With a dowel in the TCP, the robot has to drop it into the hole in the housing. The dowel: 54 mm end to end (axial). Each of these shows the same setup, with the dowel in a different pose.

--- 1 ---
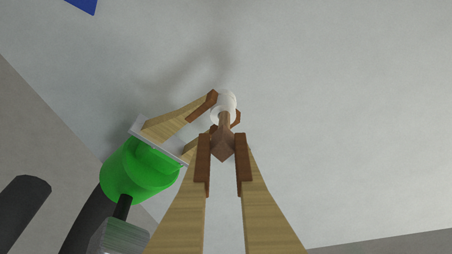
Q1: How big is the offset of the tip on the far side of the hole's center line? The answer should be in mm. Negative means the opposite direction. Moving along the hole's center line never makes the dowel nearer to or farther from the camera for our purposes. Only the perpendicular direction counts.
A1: -2.6
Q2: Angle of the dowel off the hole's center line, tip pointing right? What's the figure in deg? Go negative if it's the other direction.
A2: 3
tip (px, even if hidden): (224, 115)
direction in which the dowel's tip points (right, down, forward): [0.03, -0.43, 0.90]
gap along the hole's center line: 2.7 mm

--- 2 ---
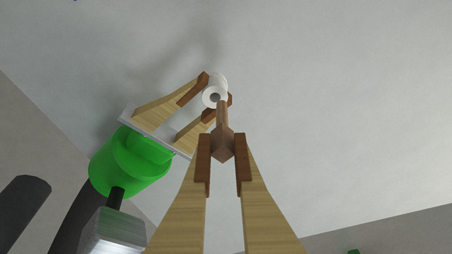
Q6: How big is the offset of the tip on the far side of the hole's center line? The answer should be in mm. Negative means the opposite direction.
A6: 0.5
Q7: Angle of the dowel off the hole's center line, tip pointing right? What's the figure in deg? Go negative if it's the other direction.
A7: 4
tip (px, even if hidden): (221, 104)
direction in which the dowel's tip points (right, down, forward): [-0.02, -0.61, 0.79]
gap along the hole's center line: 10.9 mm

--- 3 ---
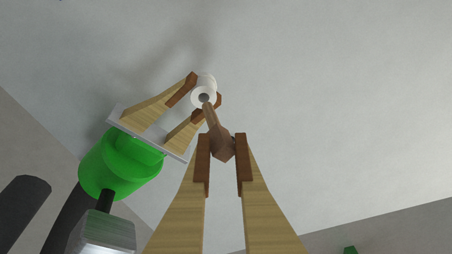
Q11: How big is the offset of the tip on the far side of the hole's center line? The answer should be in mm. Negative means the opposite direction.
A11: 1.2
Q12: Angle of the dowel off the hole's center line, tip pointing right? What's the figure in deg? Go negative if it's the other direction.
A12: -9
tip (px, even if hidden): (207, 106)
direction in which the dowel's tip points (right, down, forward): [-0.26, -0.58, 0.77]
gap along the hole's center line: 11.0 mm

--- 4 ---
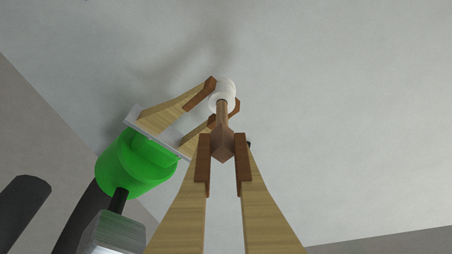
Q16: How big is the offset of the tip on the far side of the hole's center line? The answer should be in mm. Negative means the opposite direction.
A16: 0.0
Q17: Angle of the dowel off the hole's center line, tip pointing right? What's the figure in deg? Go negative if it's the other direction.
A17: 0
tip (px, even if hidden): (221, 104)
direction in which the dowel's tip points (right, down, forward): [-0.02, -0.61, 0.79]
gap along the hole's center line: 0.8 mm

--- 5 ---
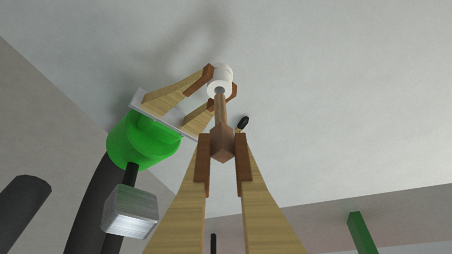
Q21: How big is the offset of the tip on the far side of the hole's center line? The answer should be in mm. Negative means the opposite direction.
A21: -7.2
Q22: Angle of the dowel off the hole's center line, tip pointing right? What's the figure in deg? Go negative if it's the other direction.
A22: -2
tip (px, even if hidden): (219, 97)
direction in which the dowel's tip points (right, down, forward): [-0.06, -0.72, 0.69]
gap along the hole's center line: 17.2 mm

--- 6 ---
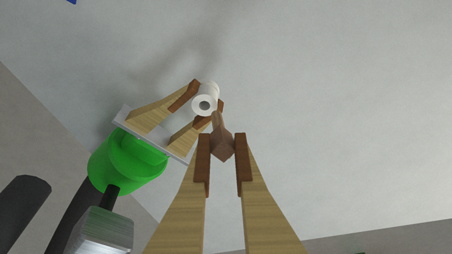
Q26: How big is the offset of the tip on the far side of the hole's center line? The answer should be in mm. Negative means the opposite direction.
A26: 2.6
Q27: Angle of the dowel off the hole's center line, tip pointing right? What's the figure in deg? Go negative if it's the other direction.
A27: -4
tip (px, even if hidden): (216, 114)
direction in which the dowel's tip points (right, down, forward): [-0.12, -0.43, 0.89]
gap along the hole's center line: 8.1 mm

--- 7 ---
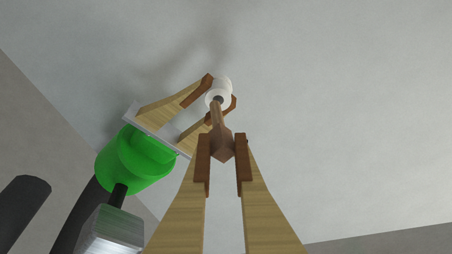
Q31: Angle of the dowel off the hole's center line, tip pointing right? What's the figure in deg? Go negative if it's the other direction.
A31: -6
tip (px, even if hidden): (214, 104)
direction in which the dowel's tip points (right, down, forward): [-0.14, -0.60, 0.79]
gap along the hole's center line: 6.5 mm

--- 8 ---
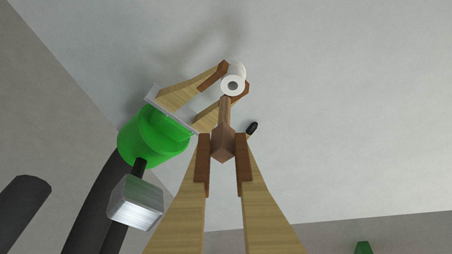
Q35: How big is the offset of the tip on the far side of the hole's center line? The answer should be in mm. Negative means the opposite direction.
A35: -3.2
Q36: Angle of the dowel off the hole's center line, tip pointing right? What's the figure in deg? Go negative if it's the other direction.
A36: 0
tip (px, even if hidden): (225, 100)
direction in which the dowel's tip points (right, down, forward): [0.03, -0.67, 0.74]
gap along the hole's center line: 25.9 mm
